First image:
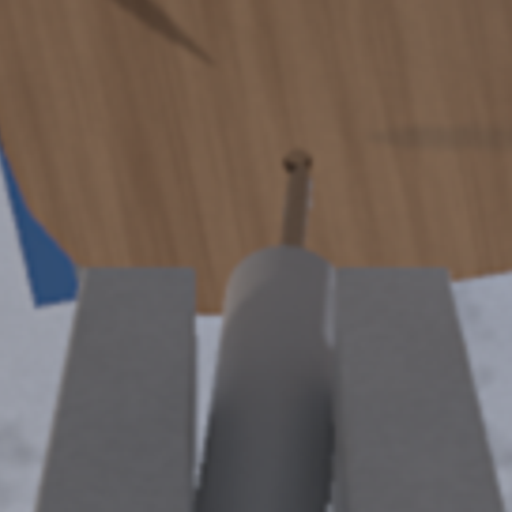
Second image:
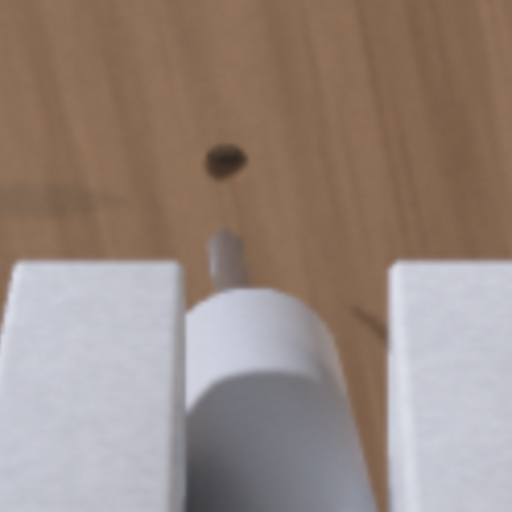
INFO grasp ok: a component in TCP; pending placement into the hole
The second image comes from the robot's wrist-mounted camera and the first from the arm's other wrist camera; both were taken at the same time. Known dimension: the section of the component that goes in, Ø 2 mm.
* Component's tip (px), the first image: [301, 163]
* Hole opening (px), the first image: [297, 162]
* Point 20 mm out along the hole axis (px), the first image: [302, 274]
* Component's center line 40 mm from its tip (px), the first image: [267, 460]
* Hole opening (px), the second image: [226, 163]
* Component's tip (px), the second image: [221, 229]
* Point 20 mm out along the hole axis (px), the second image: [224, 333]
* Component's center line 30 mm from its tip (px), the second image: [266, 456]
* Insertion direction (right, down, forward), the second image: [0.01, -0.32, 0.95]
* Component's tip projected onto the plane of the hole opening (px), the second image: [222, 195]
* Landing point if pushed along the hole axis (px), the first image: [300, 141]

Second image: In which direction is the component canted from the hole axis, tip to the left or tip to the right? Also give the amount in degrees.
Left, 4 degrees

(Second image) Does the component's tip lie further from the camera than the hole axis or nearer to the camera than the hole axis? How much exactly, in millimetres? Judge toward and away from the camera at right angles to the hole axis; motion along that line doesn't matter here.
Further, 1.8 mm

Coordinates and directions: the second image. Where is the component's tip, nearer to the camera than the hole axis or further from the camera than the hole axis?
Further

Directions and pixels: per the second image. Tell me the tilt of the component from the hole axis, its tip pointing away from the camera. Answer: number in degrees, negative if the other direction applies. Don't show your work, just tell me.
5

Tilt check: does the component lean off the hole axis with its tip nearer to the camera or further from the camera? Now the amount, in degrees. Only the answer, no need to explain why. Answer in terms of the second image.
Further, 5 degrees
